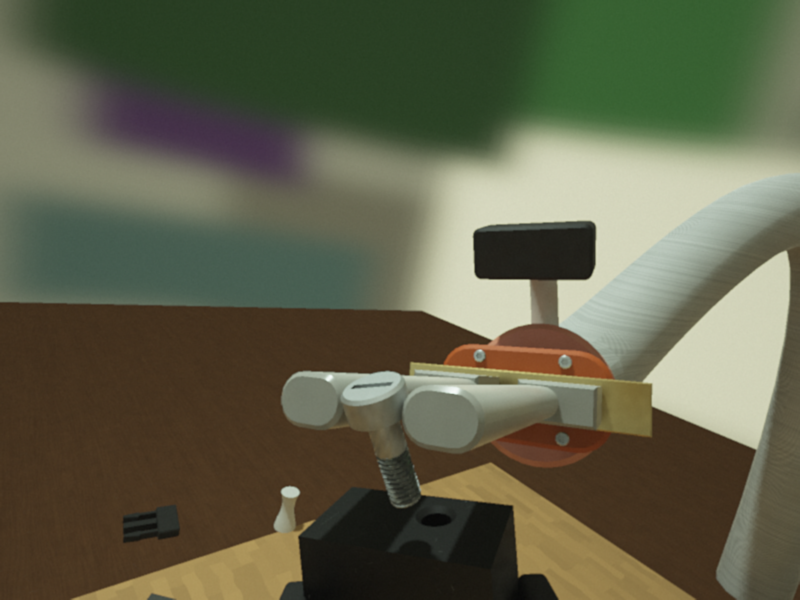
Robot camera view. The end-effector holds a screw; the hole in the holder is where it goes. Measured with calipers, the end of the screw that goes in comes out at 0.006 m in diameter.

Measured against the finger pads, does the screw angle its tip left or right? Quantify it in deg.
Right, 8°
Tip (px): (406, 497)
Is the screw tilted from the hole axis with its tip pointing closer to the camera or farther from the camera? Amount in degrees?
Farther, 11°
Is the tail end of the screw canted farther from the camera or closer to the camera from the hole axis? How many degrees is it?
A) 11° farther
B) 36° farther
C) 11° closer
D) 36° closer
C
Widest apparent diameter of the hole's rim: 31 px
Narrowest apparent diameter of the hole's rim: 16 px
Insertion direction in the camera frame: [0.08, 1.00, 0.04]
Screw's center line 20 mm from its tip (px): (376, 400)
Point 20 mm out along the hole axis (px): (427, 419)
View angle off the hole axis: 62°
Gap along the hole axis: 9.0 mm
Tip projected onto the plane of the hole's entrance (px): (410, 545)
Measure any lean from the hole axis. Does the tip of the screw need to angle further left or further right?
Further left
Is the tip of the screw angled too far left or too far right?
Too far right
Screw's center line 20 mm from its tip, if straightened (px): (396, 389)
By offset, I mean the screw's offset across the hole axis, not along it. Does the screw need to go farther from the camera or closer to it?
Farther from the camera, by 9.8 mm.
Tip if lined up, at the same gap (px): (432, 472)
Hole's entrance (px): (435, 515)
